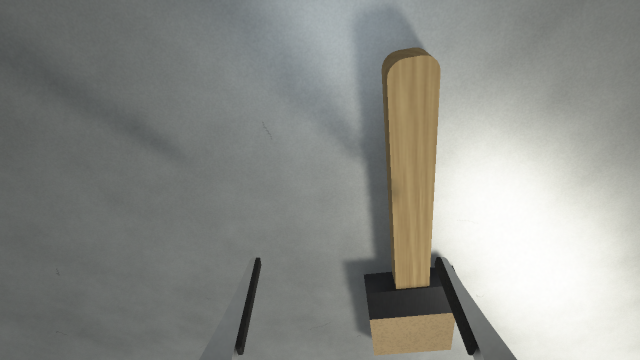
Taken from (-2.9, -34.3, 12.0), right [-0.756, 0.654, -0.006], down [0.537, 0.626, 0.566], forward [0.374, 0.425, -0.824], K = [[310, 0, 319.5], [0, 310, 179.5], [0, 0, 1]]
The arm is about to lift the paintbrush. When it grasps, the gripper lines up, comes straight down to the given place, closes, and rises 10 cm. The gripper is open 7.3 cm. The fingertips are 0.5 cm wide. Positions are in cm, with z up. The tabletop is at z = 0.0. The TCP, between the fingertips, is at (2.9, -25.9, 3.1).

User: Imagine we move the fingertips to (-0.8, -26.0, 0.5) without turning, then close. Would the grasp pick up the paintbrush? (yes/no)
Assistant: yes

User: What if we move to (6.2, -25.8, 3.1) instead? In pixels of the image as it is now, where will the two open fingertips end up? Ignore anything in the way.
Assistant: (214, 293) and (372, 293)
